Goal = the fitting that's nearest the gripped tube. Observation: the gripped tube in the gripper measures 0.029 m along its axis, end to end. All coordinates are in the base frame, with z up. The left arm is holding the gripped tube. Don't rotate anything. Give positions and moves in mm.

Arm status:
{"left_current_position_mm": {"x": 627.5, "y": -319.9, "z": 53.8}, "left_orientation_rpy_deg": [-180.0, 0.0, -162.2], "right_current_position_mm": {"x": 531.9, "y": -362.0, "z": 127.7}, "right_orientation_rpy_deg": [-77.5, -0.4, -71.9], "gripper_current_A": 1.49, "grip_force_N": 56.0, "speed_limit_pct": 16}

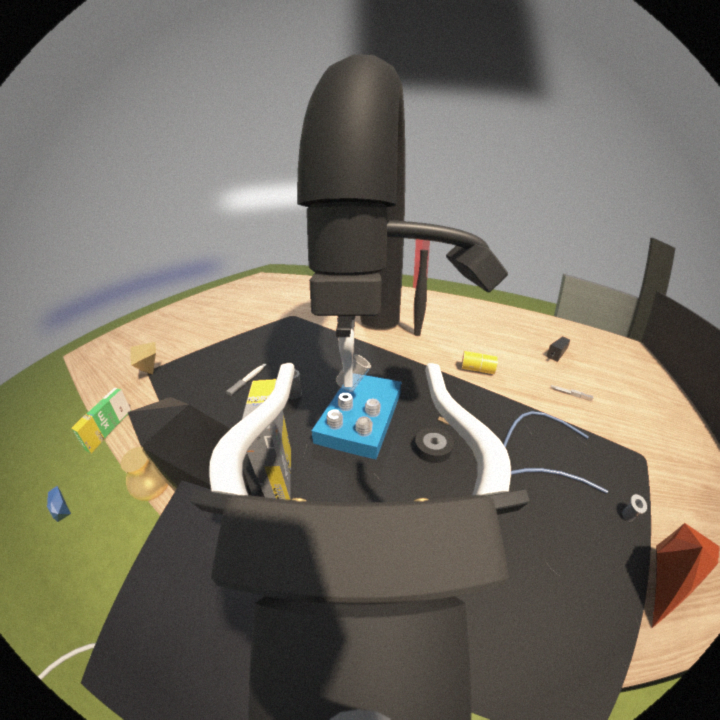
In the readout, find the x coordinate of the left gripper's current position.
627.5

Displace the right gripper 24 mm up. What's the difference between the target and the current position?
{"x": 0.0, "y": 0.0, "z": 24.0}

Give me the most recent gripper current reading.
1.49 A
